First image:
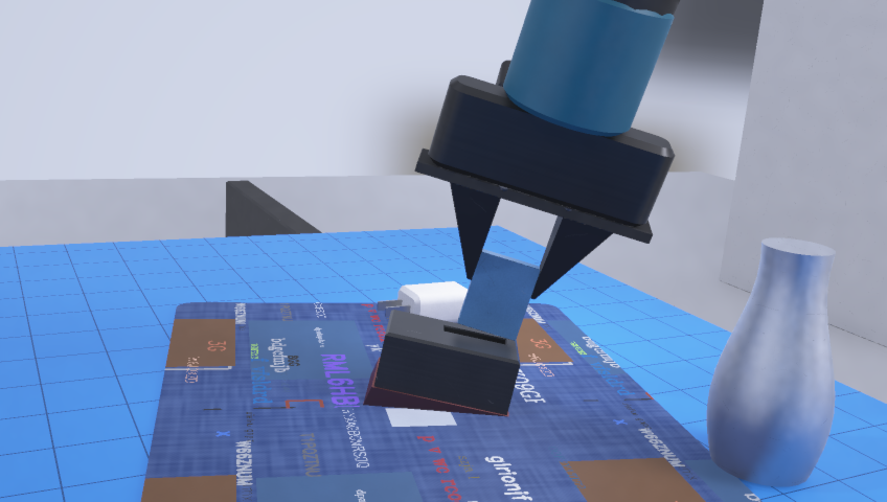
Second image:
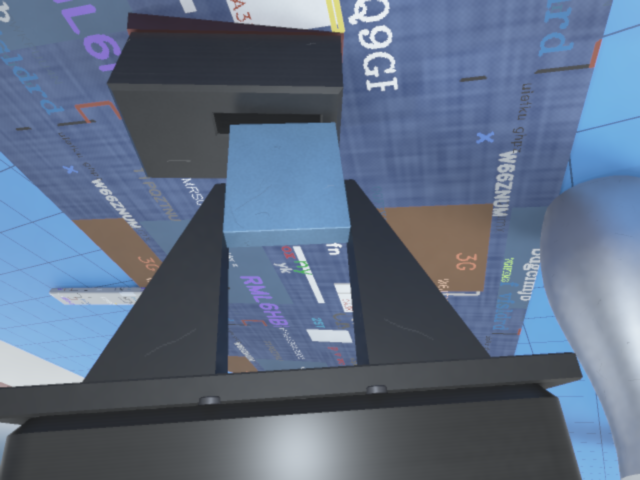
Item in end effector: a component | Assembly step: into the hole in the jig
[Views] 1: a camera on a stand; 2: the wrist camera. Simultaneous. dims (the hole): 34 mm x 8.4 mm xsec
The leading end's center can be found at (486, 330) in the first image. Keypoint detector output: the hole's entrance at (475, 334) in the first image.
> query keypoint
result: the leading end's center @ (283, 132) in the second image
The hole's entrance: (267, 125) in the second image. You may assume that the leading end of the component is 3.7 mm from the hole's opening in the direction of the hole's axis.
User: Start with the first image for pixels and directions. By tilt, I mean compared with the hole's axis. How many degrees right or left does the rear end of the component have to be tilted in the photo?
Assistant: 4° left.
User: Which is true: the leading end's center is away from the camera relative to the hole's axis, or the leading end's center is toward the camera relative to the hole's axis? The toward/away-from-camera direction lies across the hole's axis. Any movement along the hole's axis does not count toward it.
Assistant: Away
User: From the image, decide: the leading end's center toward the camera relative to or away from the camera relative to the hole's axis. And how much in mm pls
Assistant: 1.1 mm away
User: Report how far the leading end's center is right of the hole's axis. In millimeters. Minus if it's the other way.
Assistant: 5.2
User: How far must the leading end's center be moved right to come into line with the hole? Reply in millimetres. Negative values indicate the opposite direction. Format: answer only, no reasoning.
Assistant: -5.2
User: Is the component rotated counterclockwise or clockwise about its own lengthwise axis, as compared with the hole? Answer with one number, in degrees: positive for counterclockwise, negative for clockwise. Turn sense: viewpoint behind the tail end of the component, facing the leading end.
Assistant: -1
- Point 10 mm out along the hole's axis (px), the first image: (479, 317)
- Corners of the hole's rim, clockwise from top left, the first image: (444, 325), (505, 339), (506, 344), (444, 330)
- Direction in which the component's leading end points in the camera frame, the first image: [-0.29, 0.92, 0.24]
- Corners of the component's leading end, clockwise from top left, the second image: (230, 124), (335, 122), (333, 139), (233, 141)
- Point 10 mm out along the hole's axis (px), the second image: (265, 146)
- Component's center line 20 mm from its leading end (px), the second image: (285, 177)
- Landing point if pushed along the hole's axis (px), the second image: (284, 124)
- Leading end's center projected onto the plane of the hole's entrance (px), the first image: (484, 336)
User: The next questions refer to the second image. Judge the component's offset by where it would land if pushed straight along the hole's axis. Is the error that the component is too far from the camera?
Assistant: No
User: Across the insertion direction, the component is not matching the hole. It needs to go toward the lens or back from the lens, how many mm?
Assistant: Back from the lens, 1.3 mm.
